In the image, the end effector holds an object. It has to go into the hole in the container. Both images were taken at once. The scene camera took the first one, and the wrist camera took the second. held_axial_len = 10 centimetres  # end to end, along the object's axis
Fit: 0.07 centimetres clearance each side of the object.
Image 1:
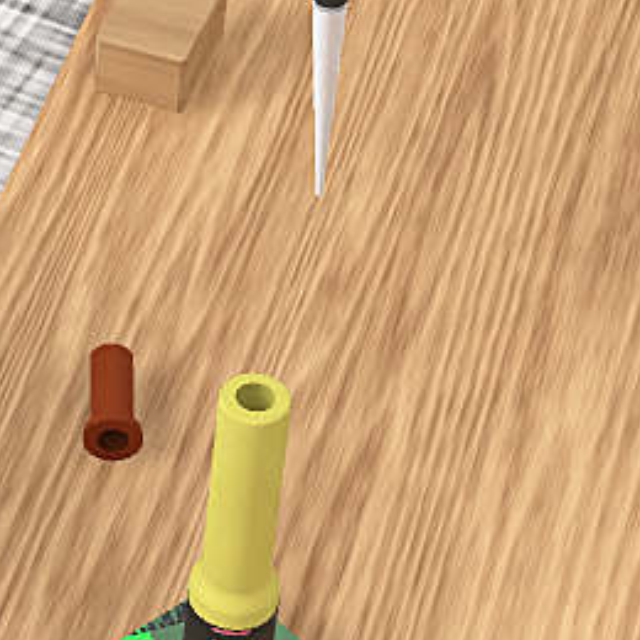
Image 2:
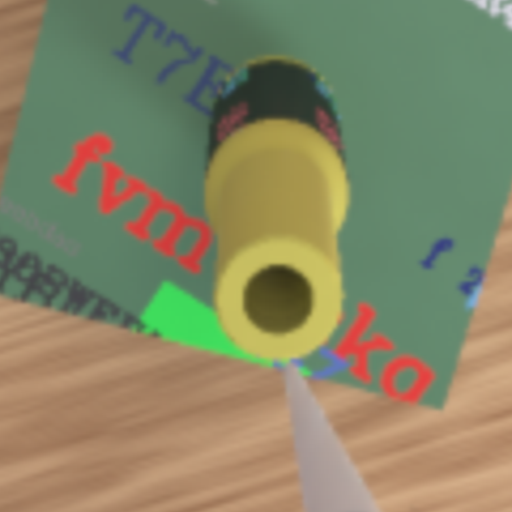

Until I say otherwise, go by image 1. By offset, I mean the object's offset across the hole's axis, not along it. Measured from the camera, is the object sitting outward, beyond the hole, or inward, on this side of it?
Inward

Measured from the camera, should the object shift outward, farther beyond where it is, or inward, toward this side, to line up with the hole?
Outward

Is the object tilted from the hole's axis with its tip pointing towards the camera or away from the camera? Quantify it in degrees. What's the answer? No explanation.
4° away

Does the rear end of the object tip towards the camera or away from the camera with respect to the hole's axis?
towards

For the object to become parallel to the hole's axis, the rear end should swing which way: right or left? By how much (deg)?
3° right

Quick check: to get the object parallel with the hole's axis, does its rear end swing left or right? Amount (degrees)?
3° right

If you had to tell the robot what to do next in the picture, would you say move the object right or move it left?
I'd say move it left.

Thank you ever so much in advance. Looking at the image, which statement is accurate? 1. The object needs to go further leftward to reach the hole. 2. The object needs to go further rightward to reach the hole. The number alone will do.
1

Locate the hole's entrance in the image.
(255, 397)

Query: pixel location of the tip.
(319, 193)

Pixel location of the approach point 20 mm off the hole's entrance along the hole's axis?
(265, 310)

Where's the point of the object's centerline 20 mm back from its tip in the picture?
(324, 101)

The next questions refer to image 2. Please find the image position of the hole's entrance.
(278, 299)

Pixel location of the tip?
(289, 368)

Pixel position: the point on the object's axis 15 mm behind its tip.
(310, 427)

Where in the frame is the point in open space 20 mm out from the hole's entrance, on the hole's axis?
(279, 356)

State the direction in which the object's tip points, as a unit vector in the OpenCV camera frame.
[-0.03, -0.34, 0.94]

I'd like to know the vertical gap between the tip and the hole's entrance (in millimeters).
50

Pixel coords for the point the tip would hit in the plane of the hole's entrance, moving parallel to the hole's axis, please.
(284, 222)

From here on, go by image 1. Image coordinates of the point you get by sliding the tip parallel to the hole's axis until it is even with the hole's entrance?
(291, 418)
